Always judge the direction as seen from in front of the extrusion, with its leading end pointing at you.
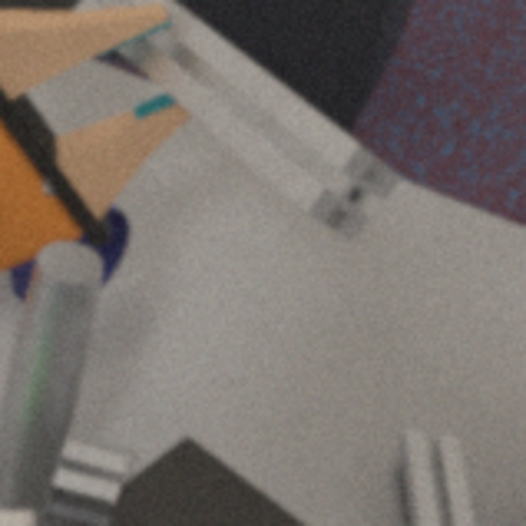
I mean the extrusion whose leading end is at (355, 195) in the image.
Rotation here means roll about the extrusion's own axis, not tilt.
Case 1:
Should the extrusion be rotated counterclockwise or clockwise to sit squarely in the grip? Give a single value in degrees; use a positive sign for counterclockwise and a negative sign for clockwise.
-18
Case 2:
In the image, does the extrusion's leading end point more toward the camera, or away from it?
toward
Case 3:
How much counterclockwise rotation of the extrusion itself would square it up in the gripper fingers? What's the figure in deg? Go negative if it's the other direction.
-18
